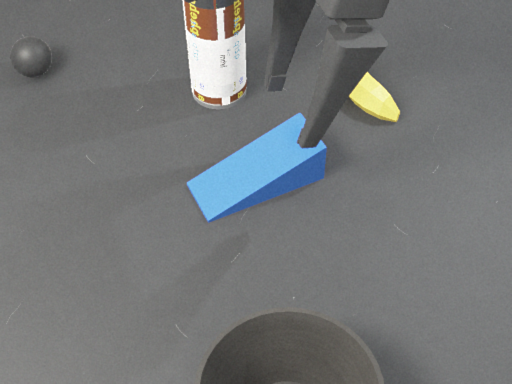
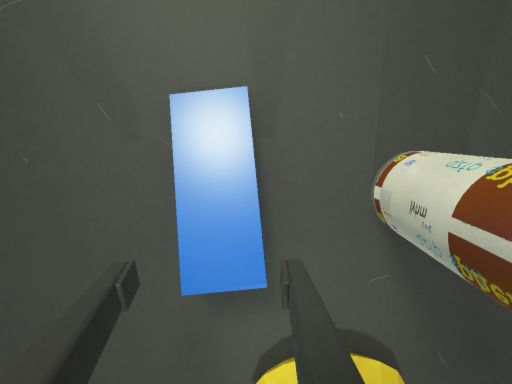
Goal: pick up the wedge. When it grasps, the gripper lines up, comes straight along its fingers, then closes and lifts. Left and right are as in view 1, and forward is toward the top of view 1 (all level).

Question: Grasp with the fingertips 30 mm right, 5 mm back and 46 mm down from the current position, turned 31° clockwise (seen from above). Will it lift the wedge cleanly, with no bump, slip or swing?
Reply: No.
